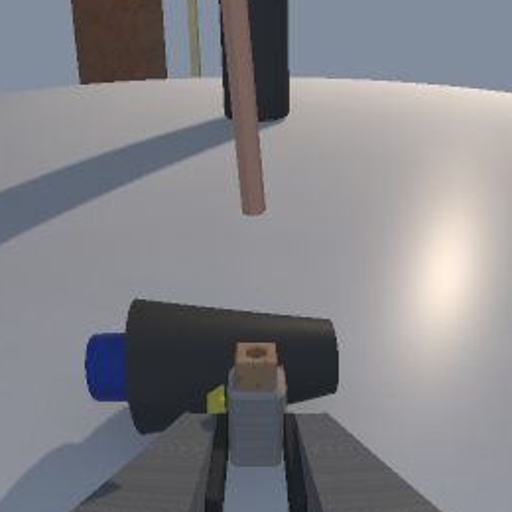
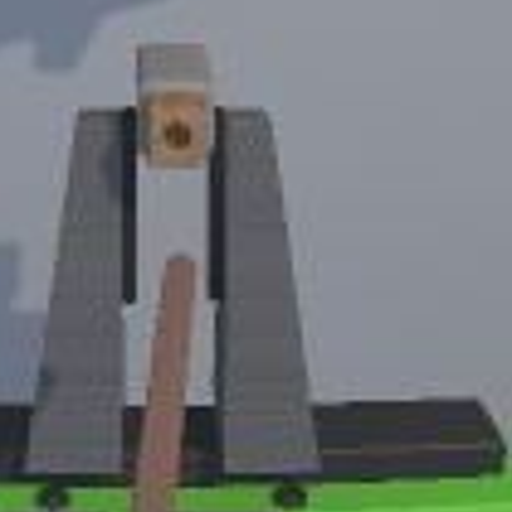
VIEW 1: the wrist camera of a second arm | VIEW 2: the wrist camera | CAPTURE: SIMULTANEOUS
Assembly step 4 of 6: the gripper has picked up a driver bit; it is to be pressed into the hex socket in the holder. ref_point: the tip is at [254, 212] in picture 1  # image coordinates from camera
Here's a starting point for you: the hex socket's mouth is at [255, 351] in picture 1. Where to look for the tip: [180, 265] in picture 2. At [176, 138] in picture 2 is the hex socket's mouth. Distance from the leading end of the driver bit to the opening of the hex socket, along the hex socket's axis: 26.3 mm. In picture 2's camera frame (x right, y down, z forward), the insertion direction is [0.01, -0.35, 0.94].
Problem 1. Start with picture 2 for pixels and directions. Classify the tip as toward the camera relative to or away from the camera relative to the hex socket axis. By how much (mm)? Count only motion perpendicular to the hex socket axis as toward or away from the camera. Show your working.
Picture 2: tip at [180, 265], hex socket at [176, 138]
Picture 1: tip at [254, 212], hex socket at [255, 351]
Let g be the gap along the axis, d the offset away from picture 2's camera, and s the offset to the right in picture 2
s ≈ -0.6 mm
In picture 2 it looks 13.7 mm out along the axis: 0.38 g + 0.93 d = 13.7
In picture 1 it looks 20.9 mm out along the axis: 0.87 g - 0.49 d + 0.04 s = 20.9
Solving: g = 26.3 mm, d = 4.0 mm
Answer: away, 4.0 mm
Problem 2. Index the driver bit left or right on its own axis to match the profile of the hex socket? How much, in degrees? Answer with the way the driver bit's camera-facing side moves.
Unclear from this view: somewhere between 22 degrees left and 20 degrees right. I'd look again from closer, or from another side.
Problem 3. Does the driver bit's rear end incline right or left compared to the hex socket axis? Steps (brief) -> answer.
Tip at [180, 265]
30 mm back along its center line: [159, 445]
If it were straight, that would be at [191, 429]
The difference has a component of 33.0 px left
At about 11.67 px/mm, that's 33.0 / 11.67 = 2.8 mm
Its rear end leans asin(2.8 / 30) = 5° that way, so its tip points right
Answer: left
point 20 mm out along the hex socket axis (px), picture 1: [255, 244]
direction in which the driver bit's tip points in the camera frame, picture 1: [0.09, 0.92, 0.37]
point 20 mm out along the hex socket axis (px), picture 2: [181, 206]
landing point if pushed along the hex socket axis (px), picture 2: [174, 168]
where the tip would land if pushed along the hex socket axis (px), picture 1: [254, 363]
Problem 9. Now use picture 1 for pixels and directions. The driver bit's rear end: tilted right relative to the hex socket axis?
no
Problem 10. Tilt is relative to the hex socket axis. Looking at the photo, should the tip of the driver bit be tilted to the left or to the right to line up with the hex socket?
To the left.
